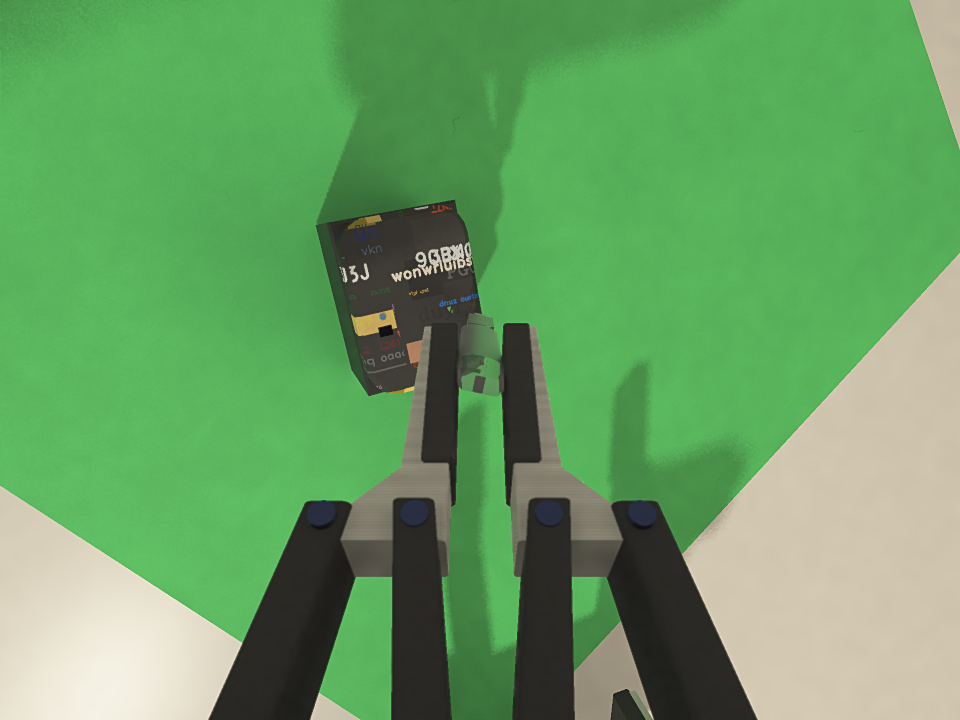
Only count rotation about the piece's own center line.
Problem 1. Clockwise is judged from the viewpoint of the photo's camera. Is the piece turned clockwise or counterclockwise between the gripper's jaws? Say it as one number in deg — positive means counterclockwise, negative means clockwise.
-12
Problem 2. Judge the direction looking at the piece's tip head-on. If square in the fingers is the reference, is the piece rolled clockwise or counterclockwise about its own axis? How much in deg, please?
Counterclockwise, 12°
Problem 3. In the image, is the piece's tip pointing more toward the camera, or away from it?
Away
